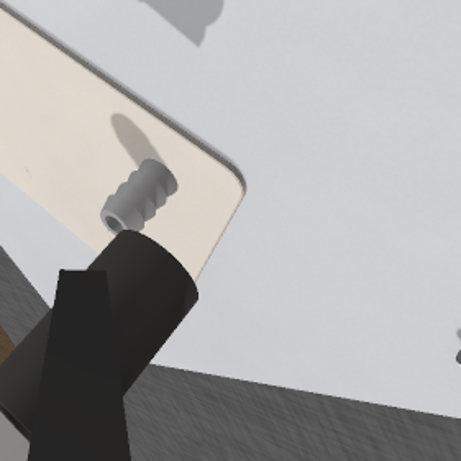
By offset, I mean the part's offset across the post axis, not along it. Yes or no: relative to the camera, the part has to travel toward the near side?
No

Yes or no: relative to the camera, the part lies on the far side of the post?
No

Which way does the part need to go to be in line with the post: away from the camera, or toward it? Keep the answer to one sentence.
It needs to go away from the camera.

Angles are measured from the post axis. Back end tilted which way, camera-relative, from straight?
Away from the camera.

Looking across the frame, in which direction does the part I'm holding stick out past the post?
To the right.

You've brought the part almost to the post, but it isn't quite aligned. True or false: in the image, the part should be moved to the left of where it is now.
True
